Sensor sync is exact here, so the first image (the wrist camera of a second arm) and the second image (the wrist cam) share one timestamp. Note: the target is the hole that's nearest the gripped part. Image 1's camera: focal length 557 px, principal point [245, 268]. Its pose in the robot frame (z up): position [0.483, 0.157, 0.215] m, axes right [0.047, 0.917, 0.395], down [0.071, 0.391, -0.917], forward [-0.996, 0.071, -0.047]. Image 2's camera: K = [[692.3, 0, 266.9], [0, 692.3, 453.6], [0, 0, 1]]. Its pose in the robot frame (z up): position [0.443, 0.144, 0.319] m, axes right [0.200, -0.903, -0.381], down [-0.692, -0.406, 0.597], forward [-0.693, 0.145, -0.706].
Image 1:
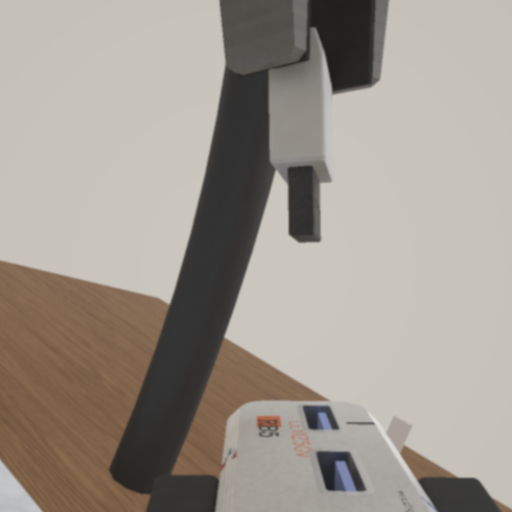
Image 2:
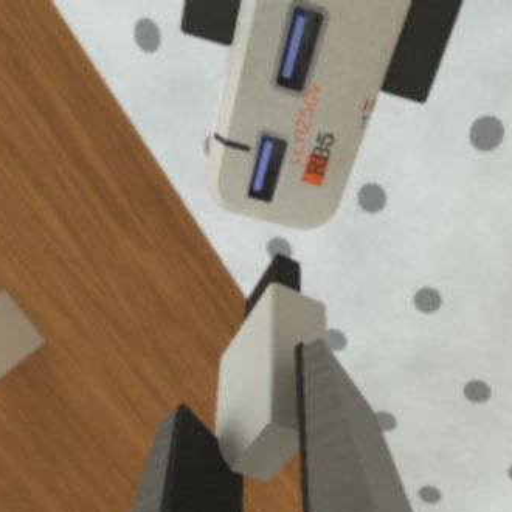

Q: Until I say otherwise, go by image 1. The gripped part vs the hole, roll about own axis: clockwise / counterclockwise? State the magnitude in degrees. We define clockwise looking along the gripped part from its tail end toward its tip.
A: 13° clockwise
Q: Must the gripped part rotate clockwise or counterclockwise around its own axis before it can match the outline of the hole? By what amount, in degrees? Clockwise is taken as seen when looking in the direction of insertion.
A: 13° counterclockwise
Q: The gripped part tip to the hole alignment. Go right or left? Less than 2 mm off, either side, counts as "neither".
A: right
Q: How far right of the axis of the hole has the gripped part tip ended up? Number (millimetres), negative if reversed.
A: -3
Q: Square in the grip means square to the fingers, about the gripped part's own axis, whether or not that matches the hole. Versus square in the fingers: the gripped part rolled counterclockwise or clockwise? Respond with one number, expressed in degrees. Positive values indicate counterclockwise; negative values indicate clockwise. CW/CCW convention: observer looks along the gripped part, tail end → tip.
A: 30
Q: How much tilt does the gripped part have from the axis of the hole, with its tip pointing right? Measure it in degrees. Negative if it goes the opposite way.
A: 2
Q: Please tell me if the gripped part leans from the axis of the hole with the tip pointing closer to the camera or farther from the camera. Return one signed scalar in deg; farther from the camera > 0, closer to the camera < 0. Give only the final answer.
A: -8
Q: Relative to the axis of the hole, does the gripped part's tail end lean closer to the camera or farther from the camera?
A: farther
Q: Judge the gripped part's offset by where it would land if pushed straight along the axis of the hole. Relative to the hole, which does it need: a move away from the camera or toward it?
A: toward
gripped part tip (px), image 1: [305, 239]
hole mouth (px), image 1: [319, 417]
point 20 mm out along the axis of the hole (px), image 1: [321, 303]
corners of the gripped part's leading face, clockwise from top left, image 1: [288, 235], [314, 234], [321, 242], [297, 243]
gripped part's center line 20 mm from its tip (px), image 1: [303, 130]
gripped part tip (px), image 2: [272, 282]
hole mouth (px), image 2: [267, 169]
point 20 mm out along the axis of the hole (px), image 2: [267, 217]
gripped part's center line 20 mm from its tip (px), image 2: [270, 368]
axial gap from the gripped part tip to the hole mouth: 31 mm
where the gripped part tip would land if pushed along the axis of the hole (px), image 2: [270, 200]
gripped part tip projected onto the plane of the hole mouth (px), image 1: [303, 406]
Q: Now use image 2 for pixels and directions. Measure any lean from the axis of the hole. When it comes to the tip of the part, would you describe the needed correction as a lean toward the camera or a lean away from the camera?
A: Away
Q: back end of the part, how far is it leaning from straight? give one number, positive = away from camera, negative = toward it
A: +8°
